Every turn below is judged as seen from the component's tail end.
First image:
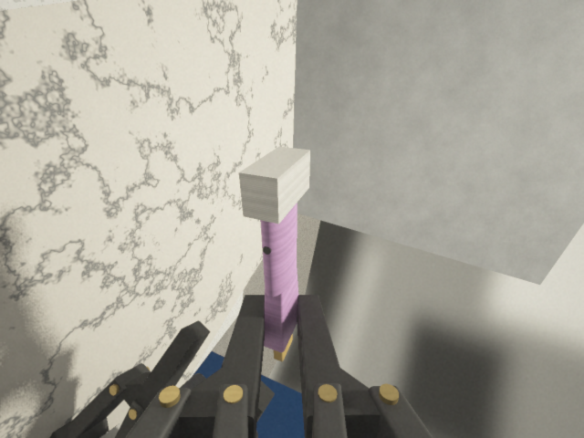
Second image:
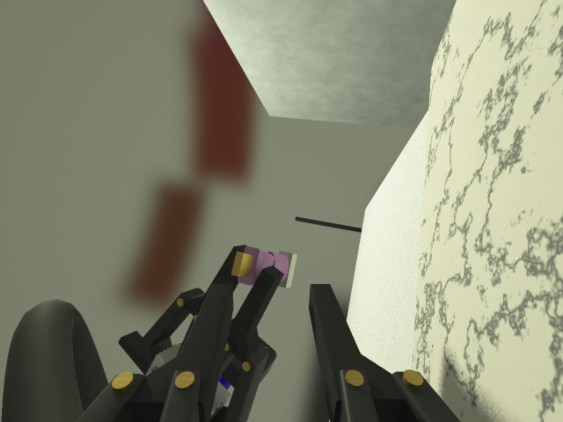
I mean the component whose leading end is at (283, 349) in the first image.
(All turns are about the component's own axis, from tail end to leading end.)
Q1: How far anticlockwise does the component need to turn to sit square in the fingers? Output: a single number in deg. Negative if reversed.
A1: 22.9
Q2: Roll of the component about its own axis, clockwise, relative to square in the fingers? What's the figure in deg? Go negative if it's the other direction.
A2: 22.9
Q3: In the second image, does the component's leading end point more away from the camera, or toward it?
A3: Toward
